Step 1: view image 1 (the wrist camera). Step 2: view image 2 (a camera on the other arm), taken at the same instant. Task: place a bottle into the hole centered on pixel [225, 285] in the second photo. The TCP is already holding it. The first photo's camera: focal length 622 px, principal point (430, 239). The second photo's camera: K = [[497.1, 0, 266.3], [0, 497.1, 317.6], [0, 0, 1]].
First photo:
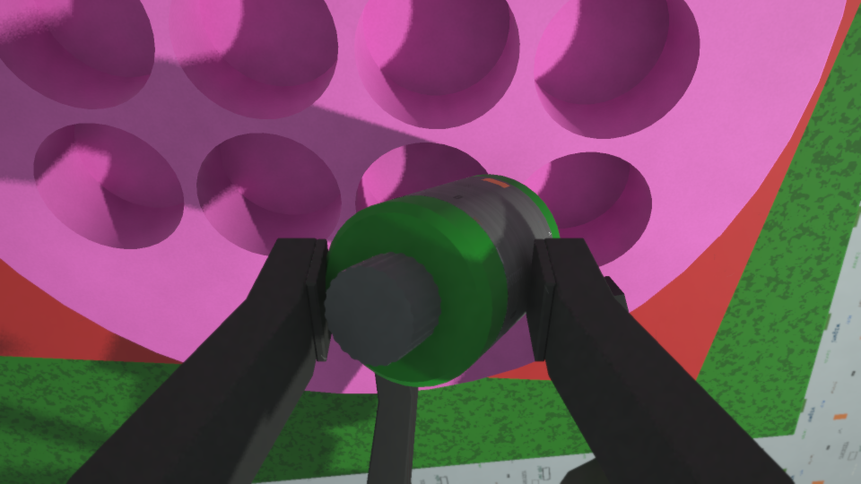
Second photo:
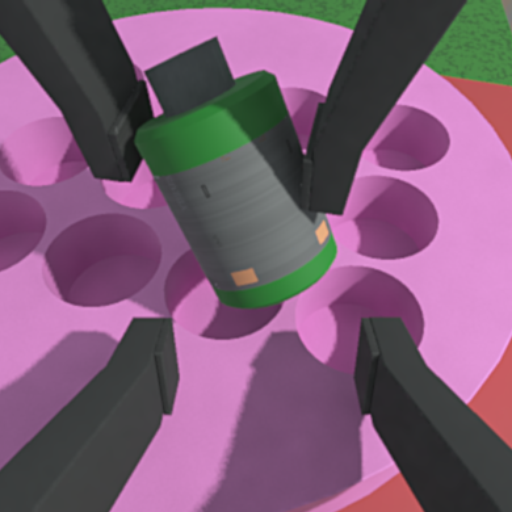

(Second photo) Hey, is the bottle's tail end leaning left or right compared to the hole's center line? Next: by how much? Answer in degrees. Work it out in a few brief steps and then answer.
Leading end at (277, 273)
50 mm back along its center line: (210, 123)
If it were straight, that would be at (279, 148)
The difference has a component of 66.6 px left
At about 3.91 px/mm, that's 66.6 / 3.91 = 17.0 mm
Its tail end leans asin(17.0 / 50) = 20° that way, so its leading end points right
So: left, 20°
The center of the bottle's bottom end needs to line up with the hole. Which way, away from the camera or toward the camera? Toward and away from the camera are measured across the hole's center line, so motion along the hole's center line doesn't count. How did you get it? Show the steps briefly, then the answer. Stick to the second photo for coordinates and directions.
The second photo: leading end at (277, 273), hole at (225, 285)
The first photo: leading end at (492, 244), hole at (426, 207)
Let g be the gap along the axis, d the offset away from the second photo's camera, and s the offset to the right in the second photo
s ≈ 18.0 mm
In the second photo it looks 1.7 mm out along the axis: 0.58 g + 0.81 d - 0.07 s = 1.7
In the first photo it looks 10.7 mm out along the axis: 0.52 g - 0.82 d - 0.25 s = 10.7
Solving: g = 16.4 mm, d = -8.1 mm
So: away
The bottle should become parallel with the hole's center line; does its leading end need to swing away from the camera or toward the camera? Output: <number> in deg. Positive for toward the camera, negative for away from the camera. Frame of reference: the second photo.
-28
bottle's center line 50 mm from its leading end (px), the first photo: (411, 291)
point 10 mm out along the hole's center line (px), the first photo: (426, 224)
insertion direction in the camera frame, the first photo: [0.00, -0.56, 0.83]
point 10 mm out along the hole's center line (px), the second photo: (223, 269)
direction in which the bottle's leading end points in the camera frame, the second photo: [0.38, 0.78, 0.50]
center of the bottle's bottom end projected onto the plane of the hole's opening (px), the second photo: (277, 301)
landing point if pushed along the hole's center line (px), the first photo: (488, 214)
